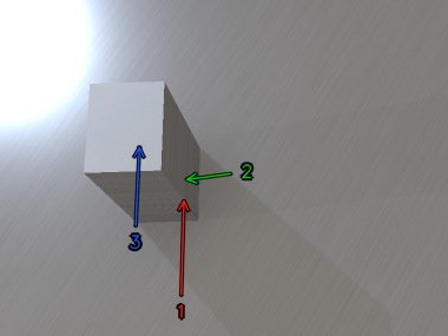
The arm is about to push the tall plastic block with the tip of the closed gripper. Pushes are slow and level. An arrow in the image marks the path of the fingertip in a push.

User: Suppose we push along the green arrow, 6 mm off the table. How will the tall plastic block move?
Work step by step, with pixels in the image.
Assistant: The push goes from (230, 173) to (187, 179).
In the image, it goes mostly left.
The center of mass is at (149, 158). Projected to the push's height, it's at (166, 182).
The push's line passes through the center of mass.
Pushing left, through the center of mass, slides it with almost no turn.
Answer: It slides along with almost no turn.
